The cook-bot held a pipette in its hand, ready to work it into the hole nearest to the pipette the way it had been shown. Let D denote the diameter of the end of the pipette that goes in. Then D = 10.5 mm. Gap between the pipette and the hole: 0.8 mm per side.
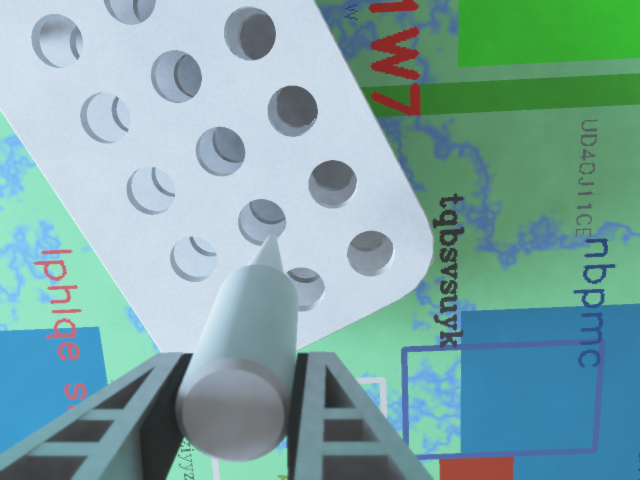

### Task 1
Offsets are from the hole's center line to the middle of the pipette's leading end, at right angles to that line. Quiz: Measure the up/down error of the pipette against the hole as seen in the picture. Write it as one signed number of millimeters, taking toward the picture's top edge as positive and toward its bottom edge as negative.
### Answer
-1 mm
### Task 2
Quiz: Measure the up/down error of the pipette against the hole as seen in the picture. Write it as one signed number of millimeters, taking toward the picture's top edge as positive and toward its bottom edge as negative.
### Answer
-1 mm
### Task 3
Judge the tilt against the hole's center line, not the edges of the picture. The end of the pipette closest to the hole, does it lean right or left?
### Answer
It leans left.
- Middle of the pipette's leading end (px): (272,238)
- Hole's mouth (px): (262,222)
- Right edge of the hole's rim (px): (286,222)
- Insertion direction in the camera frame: [0.01, -0.27, 0.96]
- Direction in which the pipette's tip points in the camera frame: [-0.02, -0.27, 0.96]
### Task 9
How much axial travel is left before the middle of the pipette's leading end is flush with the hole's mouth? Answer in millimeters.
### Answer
Can't tell exactly when looking along the axis: roughly 7 to 24 mm. A look from the side would help.
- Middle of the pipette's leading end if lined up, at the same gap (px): (257,233)
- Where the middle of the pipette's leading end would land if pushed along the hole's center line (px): (276,227)
